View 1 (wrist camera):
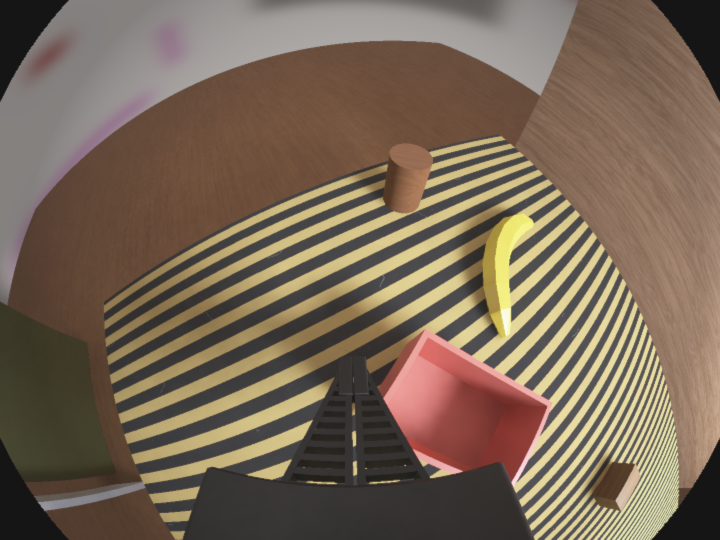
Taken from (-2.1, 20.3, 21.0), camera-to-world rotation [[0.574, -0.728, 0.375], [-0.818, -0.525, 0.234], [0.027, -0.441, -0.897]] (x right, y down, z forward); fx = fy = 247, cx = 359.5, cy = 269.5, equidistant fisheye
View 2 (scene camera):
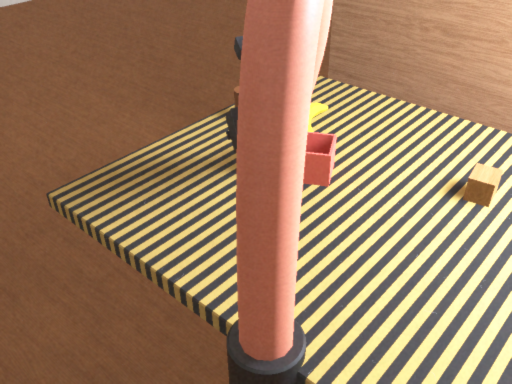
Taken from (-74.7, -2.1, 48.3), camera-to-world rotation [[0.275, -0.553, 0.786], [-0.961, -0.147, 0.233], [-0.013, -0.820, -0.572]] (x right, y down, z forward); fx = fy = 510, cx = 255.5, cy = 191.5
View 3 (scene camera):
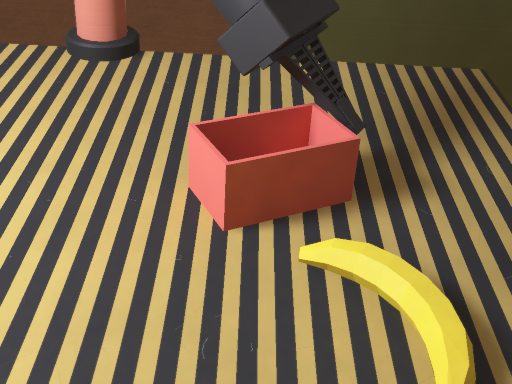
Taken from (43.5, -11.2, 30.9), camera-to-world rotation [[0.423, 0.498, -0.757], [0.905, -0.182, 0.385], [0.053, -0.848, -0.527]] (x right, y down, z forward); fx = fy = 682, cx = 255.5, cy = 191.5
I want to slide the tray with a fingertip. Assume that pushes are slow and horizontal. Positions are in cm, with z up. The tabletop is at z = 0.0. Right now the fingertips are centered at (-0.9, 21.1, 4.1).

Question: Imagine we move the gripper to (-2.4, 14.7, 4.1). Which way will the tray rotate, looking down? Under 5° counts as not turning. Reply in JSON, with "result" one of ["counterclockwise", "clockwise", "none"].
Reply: {"result": "counterclockwise"}

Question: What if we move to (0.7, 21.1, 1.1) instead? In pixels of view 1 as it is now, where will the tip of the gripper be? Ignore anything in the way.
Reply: (364, 348)

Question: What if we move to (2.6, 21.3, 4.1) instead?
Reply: (379, 319)
